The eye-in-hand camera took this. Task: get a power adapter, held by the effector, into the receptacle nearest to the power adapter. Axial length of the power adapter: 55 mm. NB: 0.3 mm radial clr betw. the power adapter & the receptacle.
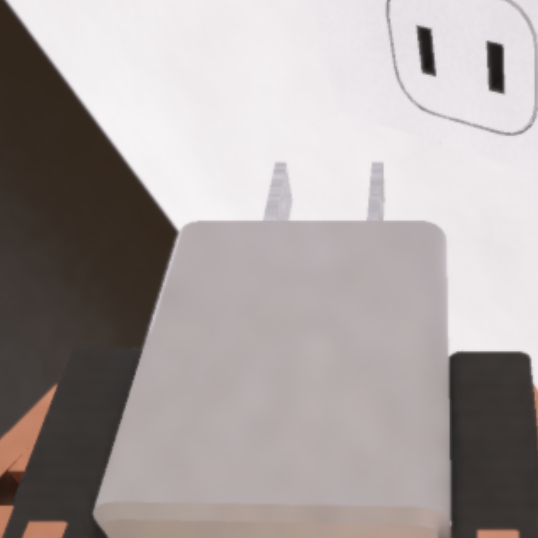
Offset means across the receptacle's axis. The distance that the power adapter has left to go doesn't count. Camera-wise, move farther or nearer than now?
Nearer
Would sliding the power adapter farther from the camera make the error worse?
Yes
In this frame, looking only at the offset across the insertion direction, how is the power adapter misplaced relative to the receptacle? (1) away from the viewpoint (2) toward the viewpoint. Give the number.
1
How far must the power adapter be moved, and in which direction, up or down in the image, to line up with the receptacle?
1.4 mm up
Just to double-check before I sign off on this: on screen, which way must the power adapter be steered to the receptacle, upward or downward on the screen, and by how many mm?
Upward, 1.4 mm
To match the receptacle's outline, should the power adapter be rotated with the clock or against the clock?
against
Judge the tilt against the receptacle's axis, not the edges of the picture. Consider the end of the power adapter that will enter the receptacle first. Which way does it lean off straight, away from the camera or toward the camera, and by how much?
Away from the camera, 28°
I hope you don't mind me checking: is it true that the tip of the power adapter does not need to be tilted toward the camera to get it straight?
No
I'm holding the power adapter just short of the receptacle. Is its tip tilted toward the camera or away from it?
Away from the camera.
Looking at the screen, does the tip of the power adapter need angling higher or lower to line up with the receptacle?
Lower
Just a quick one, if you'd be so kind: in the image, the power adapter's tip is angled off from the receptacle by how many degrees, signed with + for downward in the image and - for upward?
-24°
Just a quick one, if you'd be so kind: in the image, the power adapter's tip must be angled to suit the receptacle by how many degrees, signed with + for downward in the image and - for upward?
+24°
